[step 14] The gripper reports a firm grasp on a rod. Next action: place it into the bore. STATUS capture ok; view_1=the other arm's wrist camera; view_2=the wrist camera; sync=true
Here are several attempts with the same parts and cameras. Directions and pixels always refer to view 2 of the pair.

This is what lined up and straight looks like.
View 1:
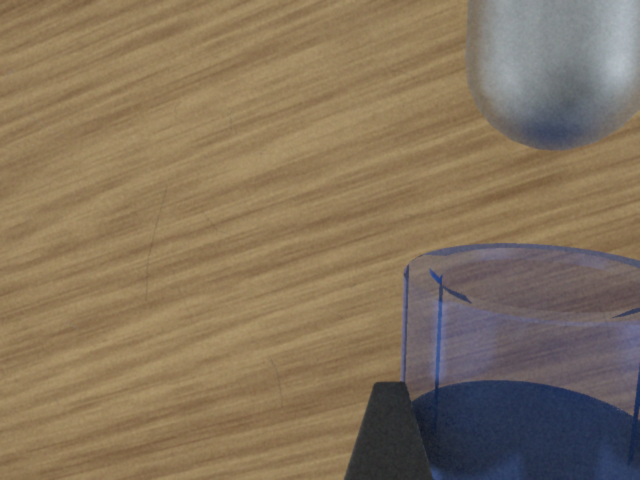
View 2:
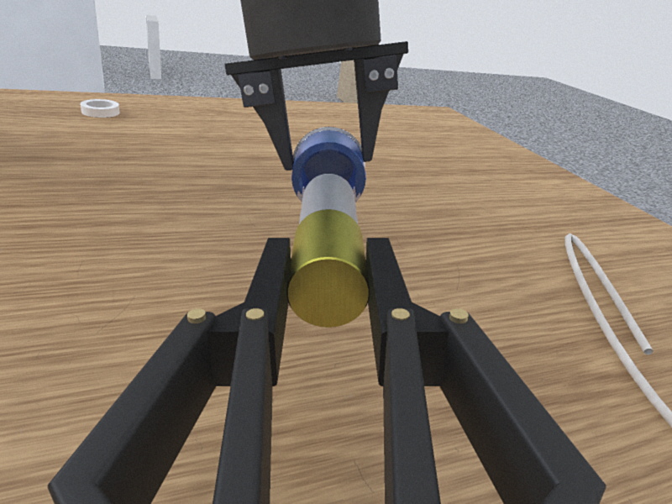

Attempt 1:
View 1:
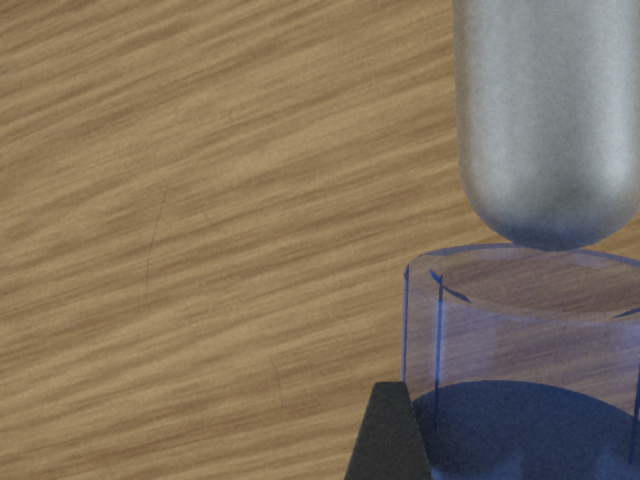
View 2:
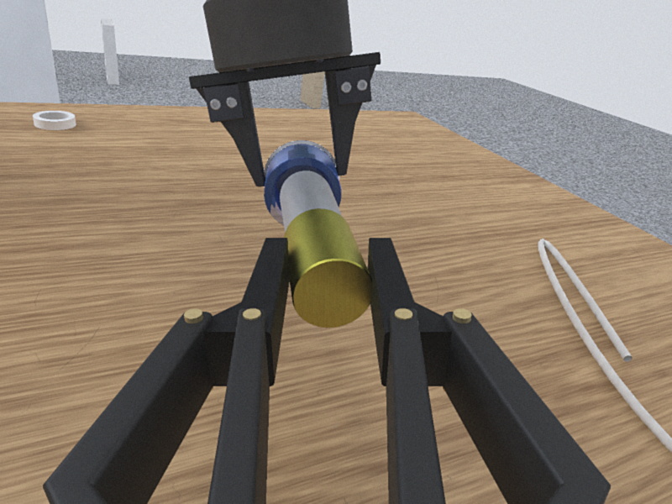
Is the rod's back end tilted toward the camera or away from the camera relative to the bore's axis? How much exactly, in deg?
2 degrees away
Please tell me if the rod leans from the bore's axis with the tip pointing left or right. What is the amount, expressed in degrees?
4 degrees left
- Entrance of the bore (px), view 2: (303, 195)
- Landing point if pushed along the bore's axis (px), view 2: (303, 184)
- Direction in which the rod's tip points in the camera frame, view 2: [-0.15, -0.48, 0.86]
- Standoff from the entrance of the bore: 5.7 mm

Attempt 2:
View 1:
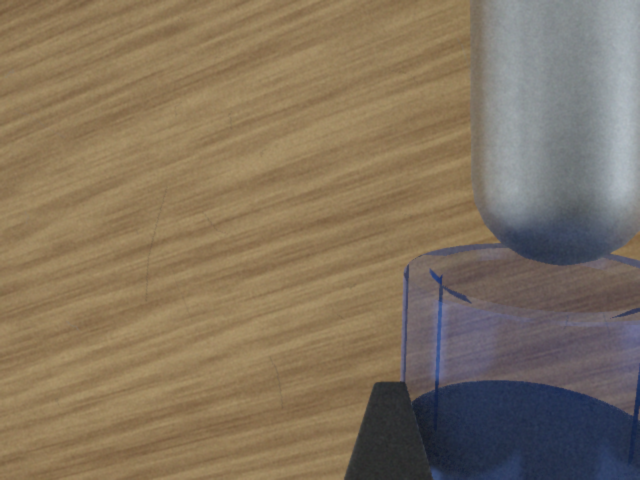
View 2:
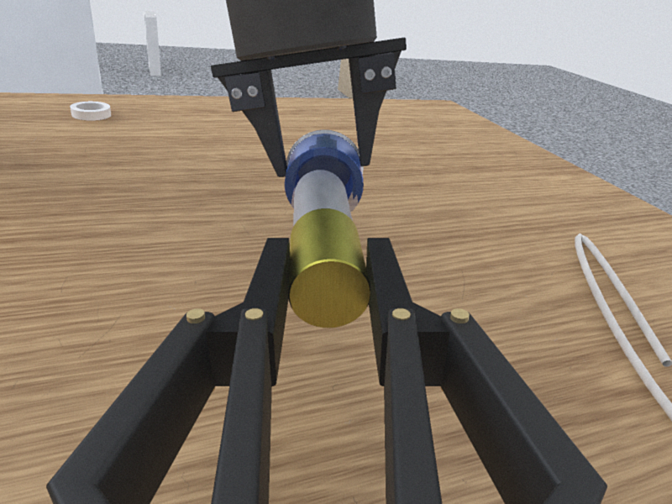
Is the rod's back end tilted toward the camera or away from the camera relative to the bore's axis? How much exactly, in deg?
1 degree away
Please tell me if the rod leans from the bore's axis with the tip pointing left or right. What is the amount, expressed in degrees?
3 degrees left
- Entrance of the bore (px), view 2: (324, 186)
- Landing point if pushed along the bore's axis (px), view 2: (319, 185)
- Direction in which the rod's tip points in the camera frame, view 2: [-0.05, -0.49, 0.87]
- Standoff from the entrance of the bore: 2.3 mm

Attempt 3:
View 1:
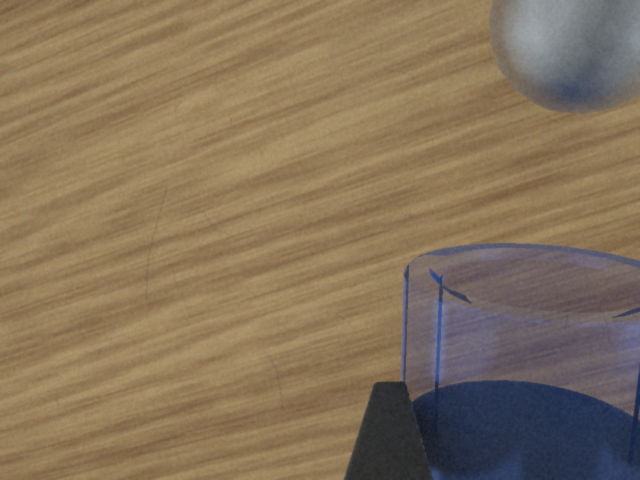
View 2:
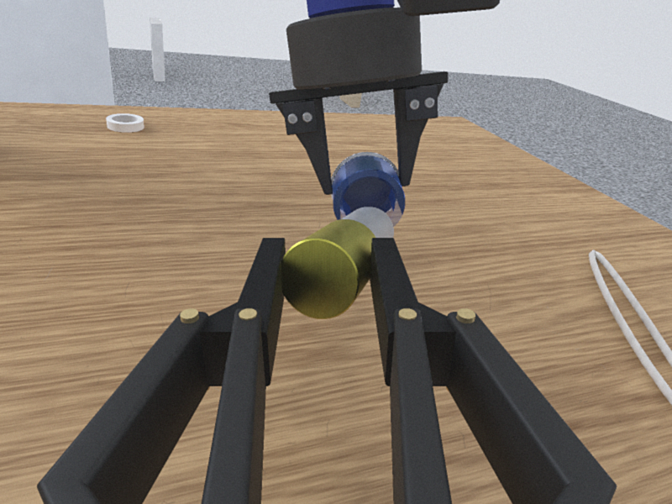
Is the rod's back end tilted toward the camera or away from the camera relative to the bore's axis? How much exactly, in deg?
17 degrees toward
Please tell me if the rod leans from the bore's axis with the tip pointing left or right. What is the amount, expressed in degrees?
12 degrees right
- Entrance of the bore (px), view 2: (369, 204)
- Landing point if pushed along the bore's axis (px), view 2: (369, 209)
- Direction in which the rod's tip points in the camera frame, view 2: [0.27, -0.23, 0.94]
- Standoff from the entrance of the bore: 24.4 mm
